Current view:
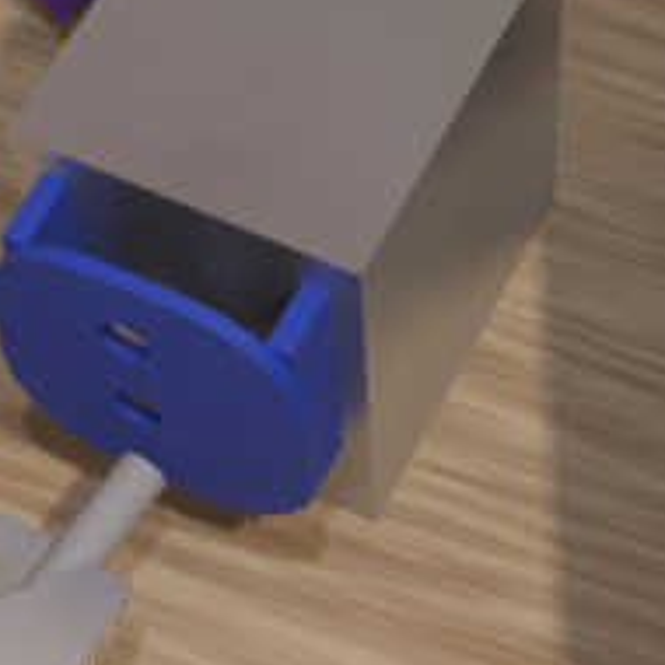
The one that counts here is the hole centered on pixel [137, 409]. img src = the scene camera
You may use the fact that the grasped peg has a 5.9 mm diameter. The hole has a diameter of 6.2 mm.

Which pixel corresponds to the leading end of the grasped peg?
(144, 470)
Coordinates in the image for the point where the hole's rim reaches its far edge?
(131, 419)
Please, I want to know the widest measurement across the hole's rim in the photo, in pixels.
57
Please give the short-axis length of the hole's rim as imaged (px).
22
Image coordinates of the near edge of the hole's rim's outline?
(143, 399)
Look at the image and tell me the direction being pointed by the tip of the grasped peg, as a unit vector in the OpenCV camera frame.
[0.53, -0.72, 0.46]
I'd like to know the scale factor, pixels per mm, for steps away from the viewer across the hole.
3.6
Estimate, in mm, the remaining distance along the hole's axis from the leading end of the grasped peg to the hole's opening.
0.5 mm
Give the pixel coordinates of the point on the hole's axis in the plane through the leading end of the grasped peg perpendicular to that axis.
(135, 412)
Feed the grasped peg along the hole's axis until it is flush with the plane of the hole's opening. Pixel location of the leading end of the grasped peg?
(146, 466)
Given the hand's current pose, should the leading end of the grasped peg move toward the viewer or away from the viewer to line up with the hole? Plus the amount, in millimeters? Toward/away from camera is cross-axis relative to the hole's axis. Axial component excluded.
12.7 mm toward
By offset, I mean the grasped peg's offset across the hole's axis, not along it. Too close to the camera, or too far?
Too far.
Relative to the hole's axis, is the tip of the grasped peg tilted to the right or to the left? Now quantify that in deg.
6° right
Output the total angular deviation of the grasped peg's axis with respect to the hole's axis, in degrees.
6
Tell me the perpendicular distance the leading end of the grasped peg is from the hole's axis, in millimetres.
13.3
